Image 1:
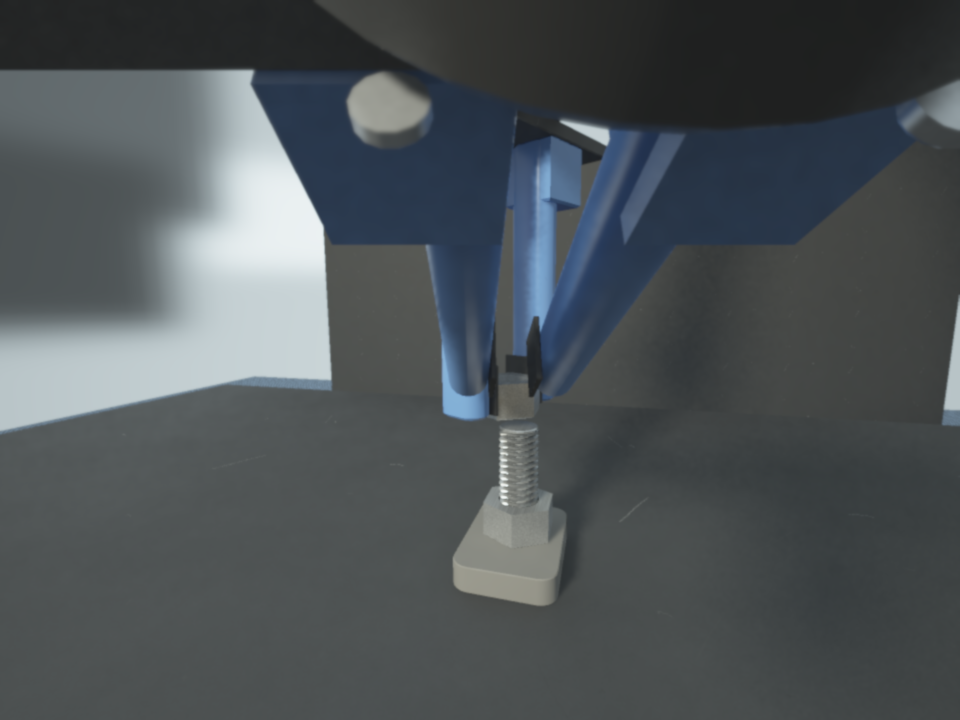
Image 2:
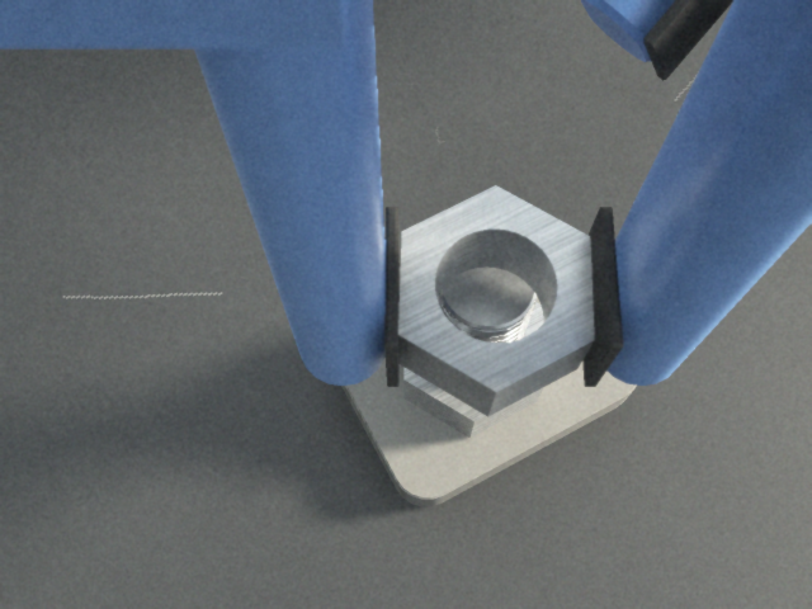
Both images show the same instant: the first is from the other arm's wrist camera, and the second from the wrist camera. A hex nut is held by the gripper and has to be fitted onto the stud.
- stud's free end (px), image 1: (518, 425)
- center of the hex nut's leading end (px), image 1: (505, 411)
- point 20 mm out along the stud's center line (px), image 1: (519, 375)
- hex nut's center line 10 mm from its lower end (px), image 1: (505, 387)
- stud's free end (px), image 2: (488, 281)
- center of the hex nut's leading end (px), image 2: (488, 318)
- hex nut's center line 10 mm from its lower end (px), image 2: (493, 294)
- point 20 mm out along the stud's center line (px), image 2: (500, 226)
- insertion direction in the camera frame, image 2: [0.00, 0.35, 0.94]
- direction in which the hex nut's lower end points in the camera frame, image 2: [0.00, 0.35, 0.94]
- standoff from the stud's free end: 4.4 mm
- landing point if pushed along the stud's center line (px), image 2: (485, 328)
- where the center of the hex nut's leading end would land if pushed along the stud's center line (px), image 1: (505, 421)
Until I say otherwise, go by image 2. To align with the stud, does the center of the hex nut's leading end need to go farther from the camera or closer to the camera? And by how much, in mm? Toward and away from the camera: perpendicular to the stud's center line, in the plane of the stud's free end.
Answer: farther, 7.6 mm
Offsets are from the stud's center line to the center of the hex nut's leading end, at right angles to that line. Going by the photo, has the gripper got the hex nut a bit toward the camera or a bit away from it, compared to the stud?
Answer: A bit toward the camera, 7.6 mm.
